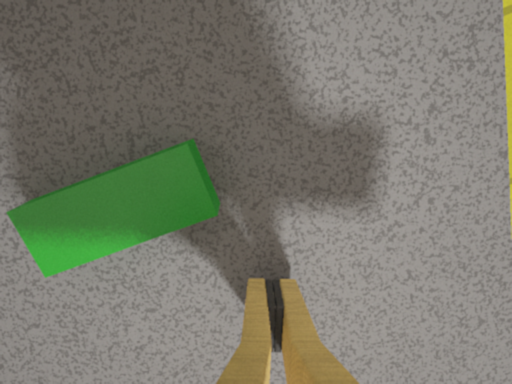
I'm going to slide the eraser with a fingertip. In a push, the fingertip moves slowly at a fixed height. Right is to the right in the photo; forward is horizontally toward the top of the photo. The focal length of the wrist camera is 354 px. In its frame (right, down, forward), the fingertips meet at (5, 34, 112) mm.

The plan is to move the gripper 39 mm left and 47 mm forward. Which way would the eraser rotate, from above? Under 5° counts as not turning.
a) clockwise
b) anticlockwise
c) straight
b

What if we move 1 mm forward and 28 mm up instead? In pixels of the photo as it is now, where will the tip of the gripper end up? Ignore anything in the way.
(279, 361)
